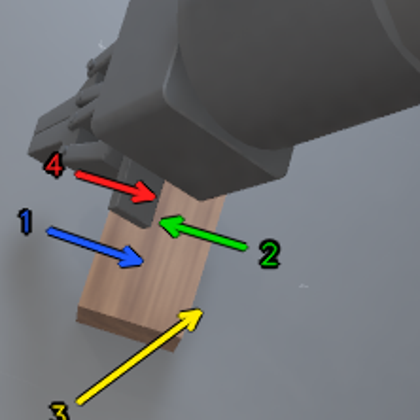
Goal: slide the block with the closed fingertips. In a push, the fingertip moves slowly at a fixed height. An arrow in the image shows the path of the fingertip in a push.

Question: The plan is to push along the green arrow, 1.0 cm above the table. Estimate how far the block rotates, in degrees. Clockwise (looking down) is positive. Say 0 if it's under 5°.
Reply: -27
